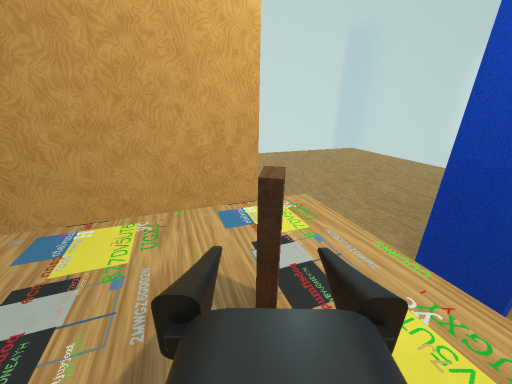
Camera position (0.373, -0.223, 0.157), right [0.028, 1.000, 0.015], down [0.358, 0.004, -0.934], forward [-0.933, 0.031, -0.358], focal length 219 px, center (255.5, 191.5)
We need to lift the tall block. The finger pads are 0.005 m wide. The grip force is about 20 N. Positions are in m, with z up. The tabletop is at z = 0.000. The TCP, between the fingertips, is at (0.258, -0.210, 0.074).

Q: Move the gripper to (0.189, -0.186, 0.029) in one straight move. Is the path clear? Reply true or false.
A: false

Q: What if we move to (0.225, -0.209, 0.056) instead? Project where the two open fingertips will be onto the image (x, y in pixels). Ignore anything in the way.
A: (229, 243) and (304, 244)

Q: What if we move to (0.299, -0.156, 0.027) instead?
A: (319, 368) and (430, 369)

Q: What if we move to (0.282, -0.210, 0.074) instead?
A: (216, 276) and (331, 277)

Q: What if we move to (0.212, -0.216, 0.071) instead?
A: (222, 218) and (294, 219)
